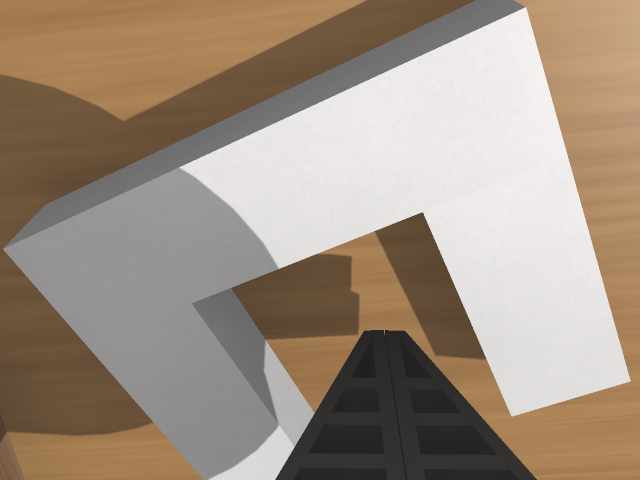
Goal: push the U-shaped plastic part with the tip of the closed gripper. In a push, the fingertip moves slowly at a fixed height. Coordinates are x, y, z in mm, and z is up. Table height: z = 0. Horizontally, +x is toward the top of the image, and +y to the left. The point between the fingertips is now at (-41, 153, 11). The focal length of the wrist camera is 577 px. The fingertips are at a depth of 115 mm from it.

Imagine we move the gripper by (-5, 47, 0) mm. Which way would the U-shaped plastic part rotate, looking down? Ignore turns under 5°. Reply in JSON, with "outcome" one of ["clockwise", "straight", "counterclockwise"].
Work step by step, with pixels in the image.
The push goes from (383, 351) to (150, 366).
In the image, it goes mostly left.
The center of mass is at (322, 269). Projected to the push's height, it's at (322, 276).
The push's line passes below the center of mass.
Pushing left, below the center of mass, turns it clockwise.
Answer: {"outcome": "clockwise"}
